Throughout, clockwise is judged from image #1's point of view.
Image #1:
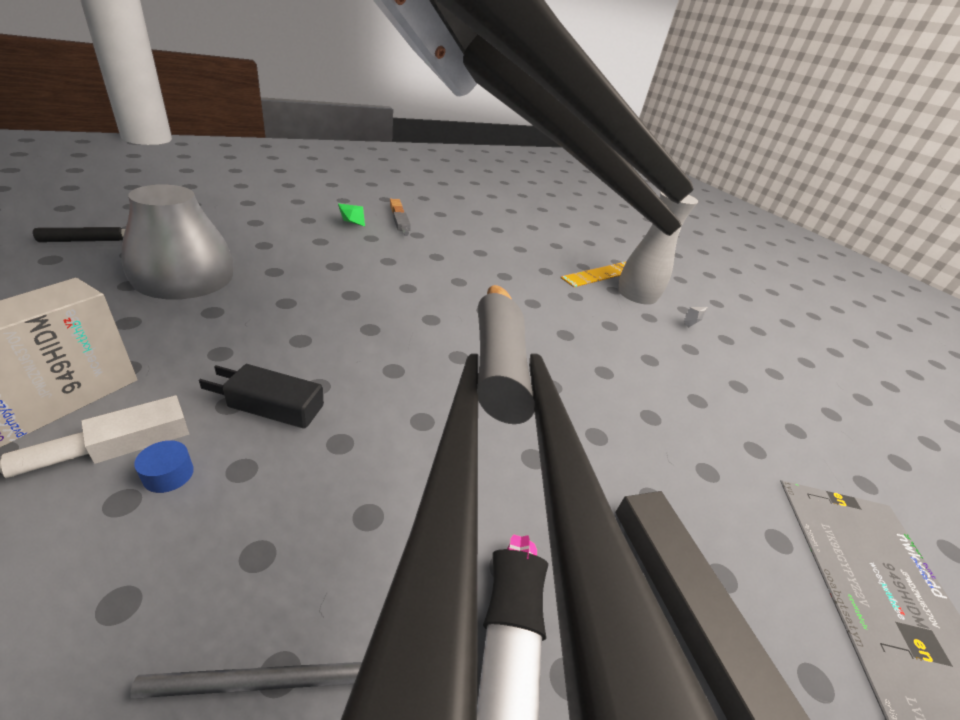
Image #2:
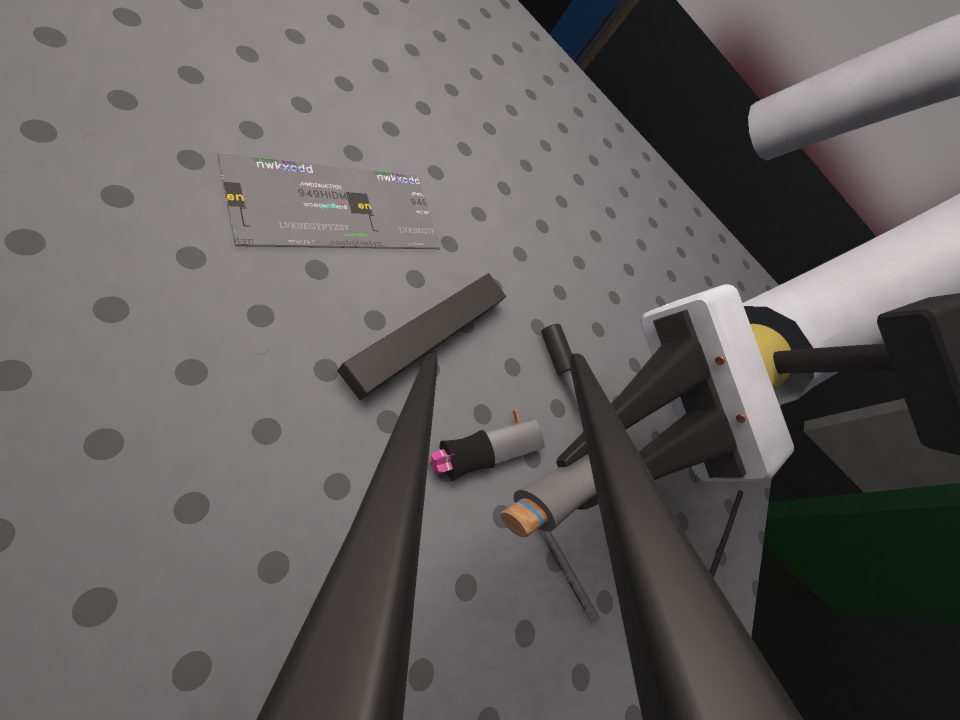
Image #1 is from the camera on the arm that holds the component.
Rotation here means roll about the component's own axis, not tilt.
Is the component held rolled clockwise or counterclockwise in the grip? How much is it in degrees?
counterclockwise, 31.2 degrees

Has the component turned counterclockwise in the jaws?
yes
